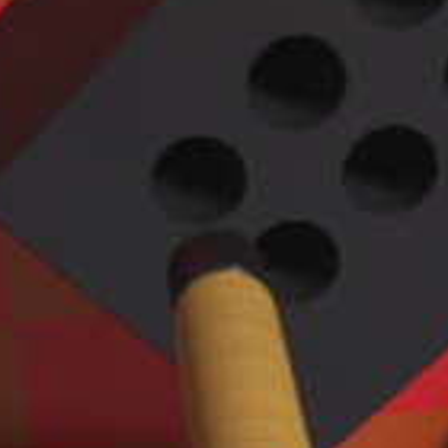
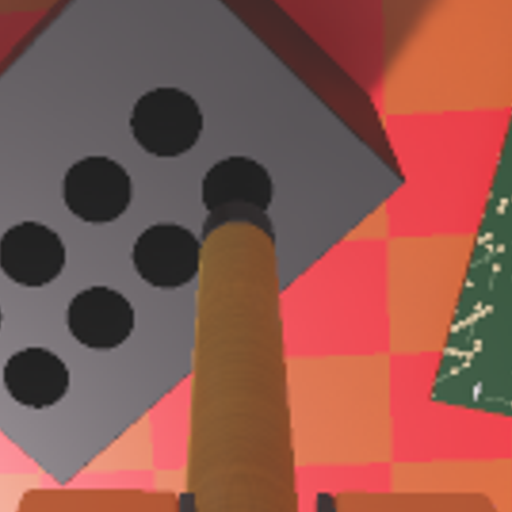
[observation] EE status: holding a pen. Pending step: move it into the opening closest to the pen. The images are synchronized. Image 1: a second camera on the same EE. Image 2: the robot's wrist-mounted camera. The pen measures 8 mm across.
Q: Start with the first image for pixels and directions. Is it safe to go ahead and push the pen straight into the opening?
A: Yes. It's lined up and straight, so guide it straight in.
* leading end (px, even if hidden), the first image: (214, 267)
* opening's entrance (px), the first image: (198, 181)
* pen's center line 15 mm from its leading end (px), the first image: (232, 360)
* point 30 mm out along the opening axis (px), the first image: (231, 350)
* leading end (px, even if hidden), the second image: (237, 232)
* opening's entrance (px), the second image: (237, 190)
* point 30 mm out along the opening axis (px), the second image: (238, 278)
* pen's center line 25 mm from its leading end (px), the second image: (238, 318)
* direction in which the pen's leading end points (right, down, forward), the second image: [0.10, -0.33, 0.94]
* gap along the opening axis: 16.1 mm
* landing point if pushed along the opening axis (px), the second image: (237, 189)
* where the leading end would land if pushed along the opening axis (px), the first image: (198, 184)
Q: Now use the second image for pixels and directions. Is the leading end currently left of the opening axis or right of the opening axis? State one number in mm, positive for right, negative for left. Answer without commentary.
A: 0.0
